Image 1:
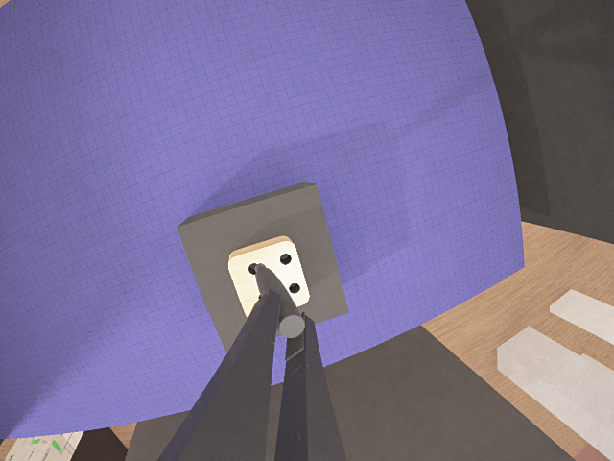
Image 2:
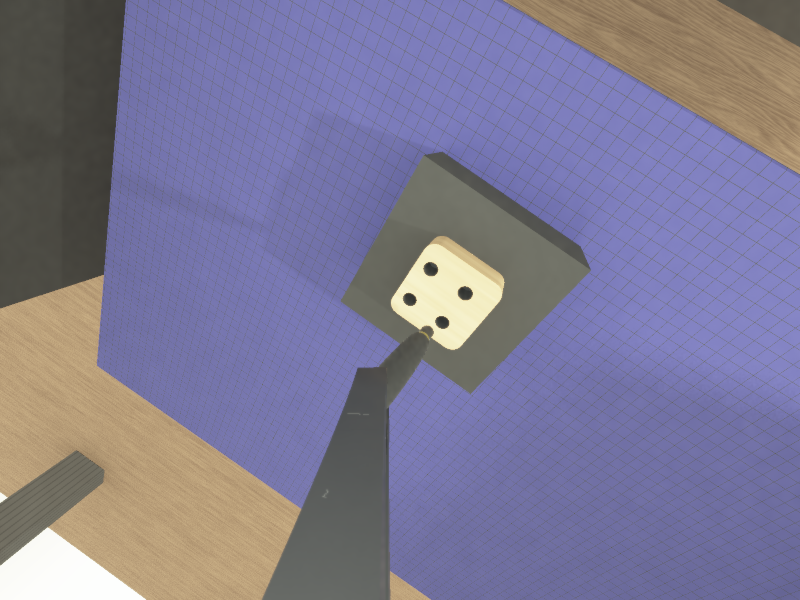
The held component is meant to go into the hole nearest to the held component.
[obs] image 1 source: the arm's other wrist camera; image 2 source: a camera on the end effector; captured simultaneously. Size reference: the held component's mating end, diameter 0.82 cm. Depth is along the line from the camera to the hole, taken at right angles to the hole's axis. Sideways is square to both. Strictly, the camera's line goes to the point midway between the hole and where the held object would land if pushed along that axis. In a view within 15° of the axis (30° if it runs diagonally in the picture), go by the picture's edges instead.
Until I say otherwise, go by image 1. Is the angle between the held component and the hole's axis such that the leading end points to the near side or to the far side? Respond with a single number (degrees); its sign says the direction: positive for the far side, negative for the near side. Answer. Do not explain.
-1

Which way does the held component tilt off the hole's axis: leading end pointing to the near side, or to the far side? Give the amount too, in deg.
1 deg to the near side

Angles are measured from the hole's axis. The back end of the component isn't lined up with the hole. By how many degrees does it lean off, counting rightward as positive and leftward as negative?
+6°

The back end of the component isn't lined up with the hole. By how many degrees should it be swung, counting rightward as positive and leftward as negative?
-6°

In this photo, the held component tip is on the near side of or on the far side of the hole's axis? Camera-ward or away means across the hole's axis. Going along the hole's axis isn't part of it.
near side

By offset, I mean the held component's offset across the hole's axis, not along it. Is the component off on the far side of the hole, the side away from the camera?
No

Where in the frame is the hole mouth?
[254, 269]

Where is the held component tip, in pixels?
[260, 268]

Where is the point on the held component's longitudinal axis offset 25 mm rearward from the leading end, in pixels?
[266, 279]

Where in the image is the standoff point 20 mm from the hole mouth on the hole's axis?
[255, 277]

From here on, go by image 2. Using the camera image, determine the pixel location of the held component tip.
[427, 331]

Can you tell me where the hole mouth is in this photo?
[442, 322]

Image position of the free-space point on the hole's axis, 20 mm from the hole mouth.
[435, 337]

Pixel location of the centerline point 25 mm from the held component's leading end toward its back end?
[413, 348]

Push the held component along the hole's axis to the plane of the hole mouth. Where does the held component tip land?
[432, 321]

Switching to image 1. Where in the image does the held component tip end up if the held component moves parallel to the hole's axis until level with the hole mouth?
[259, 263]

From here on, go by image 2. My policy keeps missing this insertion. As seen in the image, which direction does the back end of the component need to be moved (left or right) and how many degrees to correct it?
Right, 5 degrees

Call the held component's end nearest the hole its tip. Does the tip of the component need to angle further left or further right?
Further left
